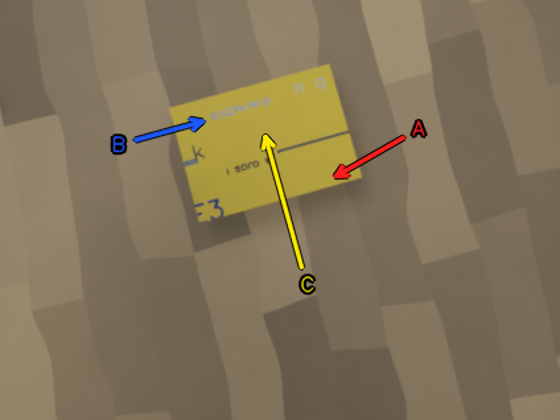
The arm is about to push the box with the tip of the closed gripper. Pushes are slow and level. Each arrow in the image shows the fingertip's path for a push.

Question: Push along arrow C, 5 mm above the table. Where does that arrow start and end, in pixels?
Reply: From (301, 267) to (265, 136)

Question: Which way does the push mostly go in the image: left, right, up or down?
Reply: up

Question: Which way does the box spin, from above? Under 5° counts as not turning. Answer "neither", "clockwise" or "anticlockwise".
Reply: neither
